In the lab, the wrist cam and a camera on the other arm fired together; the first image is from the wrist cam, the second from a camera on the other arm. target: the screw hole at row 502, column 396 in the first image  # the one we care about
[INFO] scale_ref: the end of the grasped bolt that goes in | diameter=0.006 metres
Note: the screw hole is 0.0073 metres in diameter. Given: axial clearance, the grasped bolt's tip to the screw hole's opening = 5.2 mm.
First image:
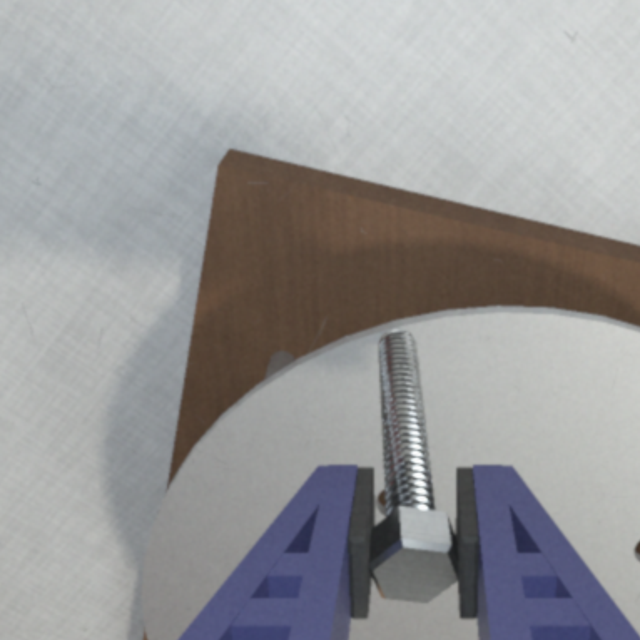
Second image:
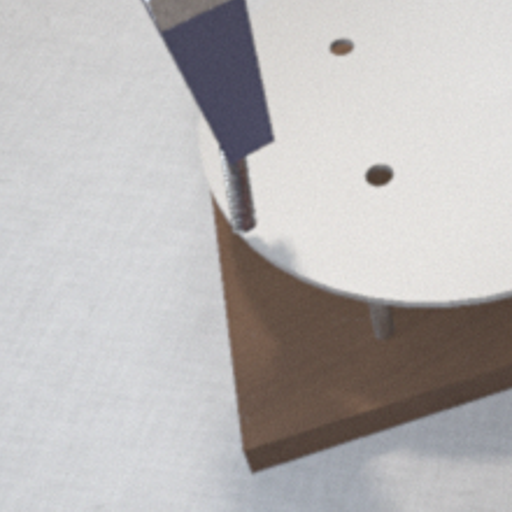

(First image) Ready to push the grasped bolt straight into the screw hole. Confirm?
Not yet. Tilt the grasped bolt's back end 3° to the left and 6° toward the viewer, pivoting on its tip. Move the grasped bolt 34.3 mm away from the viewer. Then guide it straight in.
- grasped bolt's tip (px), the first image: (397, 344)
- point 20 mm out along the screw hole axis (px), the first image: (396, 586)
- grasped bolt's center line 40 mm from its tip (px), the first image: (413, 545)
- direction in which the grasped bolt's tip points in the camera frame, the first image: [-0.08, -0.51, 0.86]
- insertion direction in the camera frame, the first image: [-0.03, -0.42, 0.91]
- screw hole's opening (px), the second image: (379, 175)
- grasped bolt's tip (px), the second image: (244, 224)
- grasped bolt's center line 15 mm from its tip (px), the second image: (237, 178)
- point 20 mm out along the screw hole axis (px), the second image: (370, 120)
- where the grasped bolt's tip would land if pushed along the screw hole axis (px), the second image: (248, 238)
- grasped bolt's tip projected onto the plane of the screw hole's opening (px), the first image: (397, 328)
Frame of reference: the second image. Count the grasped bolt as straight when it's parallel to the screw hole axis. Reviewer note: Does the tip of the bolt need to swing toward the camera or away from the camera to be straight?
The tip needs to swing 4° away from the camera.
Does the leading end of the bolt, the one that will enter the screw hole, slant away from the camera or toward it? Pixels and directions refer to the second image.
toward
